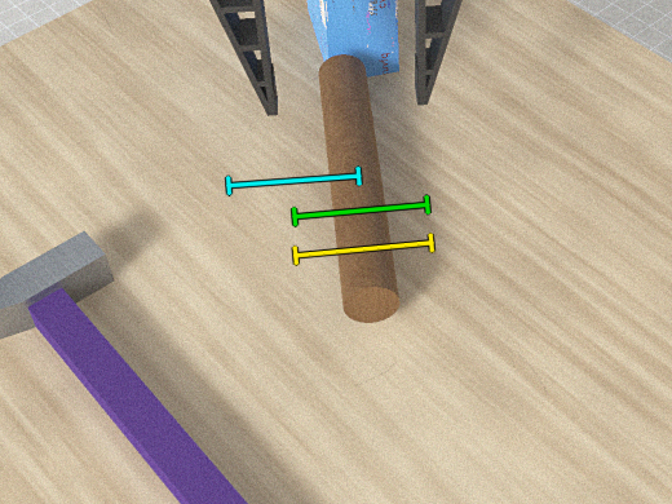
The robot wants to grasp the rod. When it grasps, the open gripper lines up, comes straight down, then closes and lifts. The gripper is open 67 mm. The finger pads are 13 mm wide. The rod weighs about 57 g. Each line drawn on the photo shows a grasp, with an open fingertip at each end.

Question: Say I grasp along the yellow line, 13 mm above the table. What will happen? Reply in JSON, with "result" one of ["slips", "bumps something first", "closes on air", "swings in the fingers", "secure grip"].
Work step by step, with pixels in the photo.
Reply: Open fingertips: [295, 255] and [431, 242]
Way in: clear.
The fingers overlap it by 14 mm from their tips.
Width at the pads: 26 mm
Once gripped, the pads press on it head-on.
Weight: about 57 g
Center of mass: [355, 178], 48 mm horizontally from the middle of where it's gripped
The pads can hold that.
Answer: {"result": "secure grip"}
